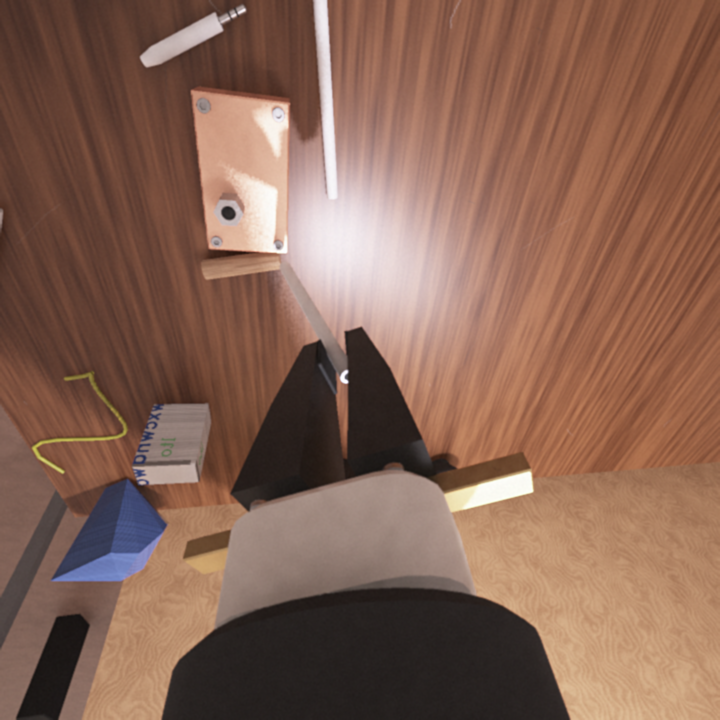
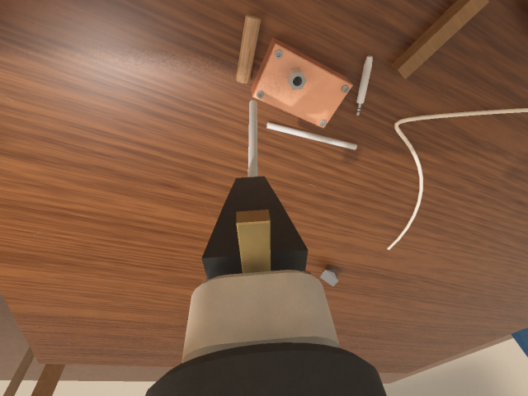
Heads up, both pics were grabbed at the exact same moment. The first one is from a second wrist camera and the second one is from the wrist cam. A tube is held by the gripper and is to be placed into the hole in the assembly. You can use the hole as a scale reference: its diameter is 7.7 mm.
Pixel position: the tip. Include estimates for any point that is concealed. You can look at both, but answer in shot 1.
x=284, y=266
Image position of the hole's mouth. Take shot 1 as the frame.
x=228, y=213
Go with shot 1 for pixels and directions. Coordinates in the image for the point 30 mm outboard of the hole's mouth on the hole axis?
x=221, y=234
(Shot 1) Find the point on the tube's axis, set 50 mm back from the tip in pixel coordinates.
x=308, y=306
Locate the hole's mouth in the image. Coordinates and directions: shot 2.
x=297, y=81
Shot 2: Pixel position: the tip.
x=253, y=103
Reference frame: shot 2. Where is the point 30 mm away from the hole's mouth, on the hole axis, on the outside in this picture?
x=304, y=95
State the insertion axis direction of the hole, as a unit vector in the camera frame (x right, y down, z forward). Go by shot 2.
[-0.07, -0.68, 0.73]
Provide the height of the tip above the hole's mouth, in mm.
4.4 mm
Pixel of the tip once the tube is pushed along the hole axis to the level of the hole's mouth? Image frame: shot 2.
x=252, y=101
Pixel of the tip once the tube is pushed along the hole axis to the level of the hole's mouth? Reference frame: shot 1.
x=284, y=263
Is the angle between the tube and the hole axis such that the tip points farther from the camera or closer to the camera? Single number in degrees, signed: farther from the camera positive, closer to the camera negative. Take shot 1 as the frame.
4.9
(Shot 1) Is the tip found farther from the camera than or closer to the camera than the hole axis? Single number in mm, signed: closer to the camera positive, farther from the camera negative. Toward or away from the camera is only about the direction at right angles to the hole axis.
-21.8
